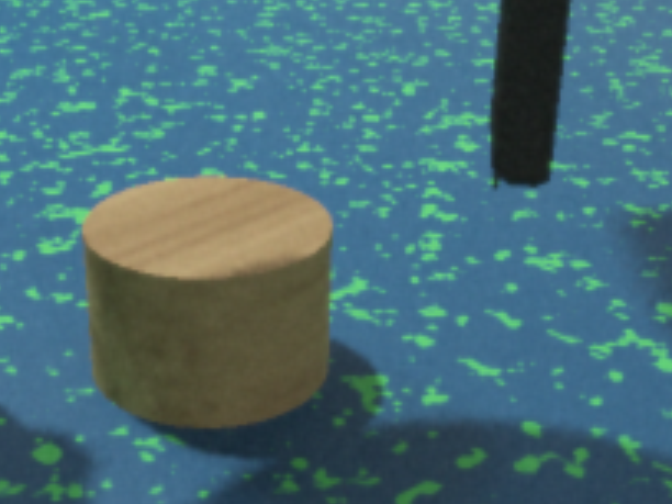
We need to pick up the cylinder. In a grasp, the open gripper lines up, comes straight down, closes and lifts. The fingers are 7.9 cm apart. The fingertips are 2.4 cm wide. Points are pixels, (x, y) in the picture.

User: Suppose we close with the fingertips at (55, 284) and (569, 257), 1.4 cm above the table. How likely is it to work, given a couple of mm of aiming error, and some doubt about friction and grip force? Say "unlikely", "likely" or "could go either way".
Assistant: likely
